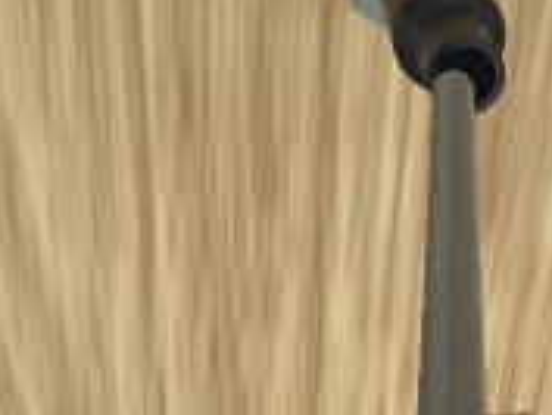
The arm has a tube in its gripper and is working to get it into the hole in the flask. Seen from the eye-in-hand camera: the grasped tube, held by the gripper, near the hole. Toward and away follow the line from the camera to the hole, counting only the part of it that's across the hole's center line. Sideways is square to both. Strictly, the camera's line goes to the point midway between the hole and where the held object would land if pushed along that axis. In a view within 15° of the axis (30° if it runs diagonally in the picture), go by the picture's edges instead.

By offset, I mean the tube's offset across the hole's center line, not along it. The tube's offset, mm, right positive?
-3.7 mm
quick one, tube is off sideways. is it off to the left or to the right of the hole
to the left
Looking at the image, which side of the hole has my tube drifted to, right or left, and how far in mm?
Left, 3.7 mm
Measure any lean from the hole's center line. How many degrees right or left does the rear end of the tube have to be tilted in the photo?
6° right.
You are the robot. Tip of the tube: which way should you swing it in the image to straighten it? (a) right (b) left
b
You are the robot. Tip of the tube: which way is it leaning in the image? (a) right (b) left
a
